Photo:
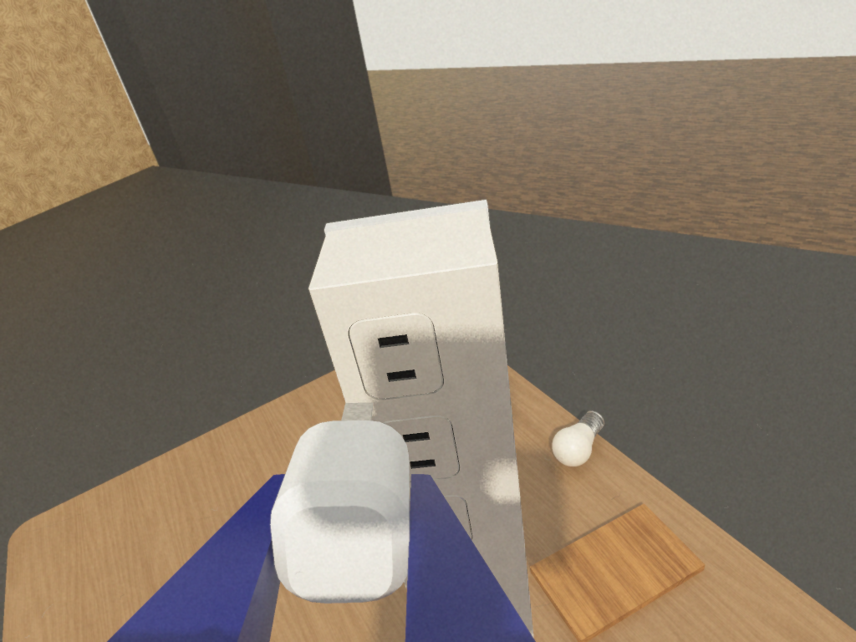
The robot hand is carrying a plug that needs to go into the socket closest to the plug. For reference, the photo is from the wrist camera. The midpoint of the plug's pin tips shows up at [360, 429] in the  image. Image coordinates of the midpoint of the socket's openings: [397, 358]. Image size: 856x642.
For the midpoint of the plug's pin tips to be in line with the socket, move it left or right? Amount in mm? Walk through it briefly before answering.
Leading end at [360, 429], socket at [397, 358]
Gap along the axis ≈ 30.4 mm
Pushed straight in, it lands at [370, 350]
Its miss has a component of 27.5 px left
Scale that way ≈ 3.54 px/mm
Offset = 27.5 / 3.54 = 7.8 mm
So: right, 7.8 mm
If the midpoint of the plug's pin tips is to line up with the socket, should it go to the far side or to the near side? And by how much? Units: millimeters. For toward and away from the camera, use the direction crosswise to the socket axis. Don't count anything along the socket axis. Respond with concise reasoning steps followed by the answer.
Leading end at [360, 429], socket at [397, 358]
Gap along the axis ≈ 30.4 mm
Pushed straight in, it lands at [370, 350]
Its miss has a component of 6.0 px to the near side
Scale that way ≈ 2.77 px/mm
Offset = 6.0 / 2.77 = 2.2 mm
So: far side, 2.2 mm
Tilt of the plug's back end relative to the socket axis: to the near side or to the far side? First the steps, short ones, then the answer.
If it were straight, the plug would be seen about 46° from end-on
It's seen about 29° from end-on
Its back end leans 46 - 29 = 17° to the near side, so its leading end points to the far side
So: near side
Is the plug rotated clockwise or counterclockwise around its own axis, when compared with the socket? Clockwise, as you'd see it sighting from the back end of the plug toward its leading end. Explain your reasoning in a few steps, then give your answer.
Across its leading end, its midline runs from [347, 429] to [373, 428]
Matched to the socket, that would run from [347, 431] to [373, 427]
So it's rolled about 9° clockwise
So: clockwise
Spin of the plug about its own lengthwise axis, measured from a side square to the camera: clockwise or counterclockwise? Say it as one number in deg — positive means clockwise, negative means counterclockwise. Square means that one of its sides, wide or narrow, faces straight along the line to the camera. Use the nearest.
-11
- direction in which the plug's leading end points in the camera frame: [-0.03, -0.30, 0.95]
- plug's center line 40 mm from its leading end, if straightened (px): [339, 593]
